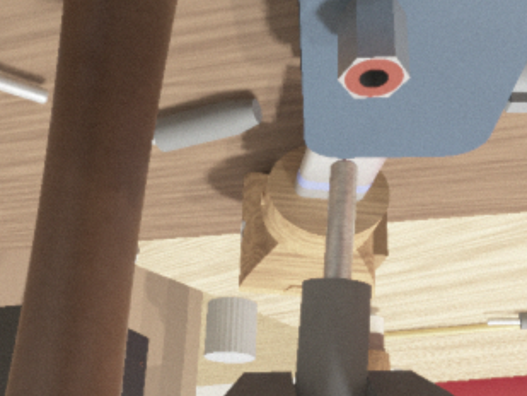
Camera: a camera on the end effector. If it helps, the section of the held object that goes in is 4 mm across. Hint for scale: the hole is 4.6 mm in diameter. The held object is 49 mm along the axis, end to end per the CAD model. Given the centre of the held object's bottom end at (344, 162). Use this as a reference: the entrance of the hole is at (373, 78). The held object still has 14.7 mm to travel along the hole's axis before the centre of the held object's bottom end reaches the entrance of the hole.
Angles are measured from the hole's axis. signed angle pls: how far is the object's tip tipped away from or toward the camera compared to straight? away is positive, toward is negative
-8°

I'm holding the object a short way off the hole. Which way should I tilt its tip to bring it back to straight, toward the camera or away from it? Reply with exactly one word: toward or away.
away

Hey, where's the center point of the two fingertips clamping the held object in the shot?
(326, 383)

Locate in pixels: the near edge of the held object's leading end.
(343, 159)

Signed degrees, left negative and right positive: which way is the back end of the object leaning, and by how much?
-4°

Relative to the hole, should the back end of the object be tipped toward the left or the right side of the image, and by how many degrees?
Toward the right side, 4 degrees

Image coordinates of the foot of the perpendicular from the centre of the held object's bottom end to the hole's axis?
(376, 163)

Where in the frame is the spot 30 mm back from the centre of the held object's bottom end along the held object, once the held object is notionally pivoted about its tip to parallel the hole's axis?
(347, 368)

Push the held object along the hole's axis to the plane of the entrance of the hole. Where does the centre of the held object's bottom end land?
(343, 78)

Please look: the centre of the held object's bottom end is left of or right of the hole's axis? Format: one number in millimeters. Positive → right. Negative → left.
-4.6

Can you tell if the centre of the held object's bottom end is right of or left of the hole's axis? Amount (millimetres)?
left, 4.6 mm
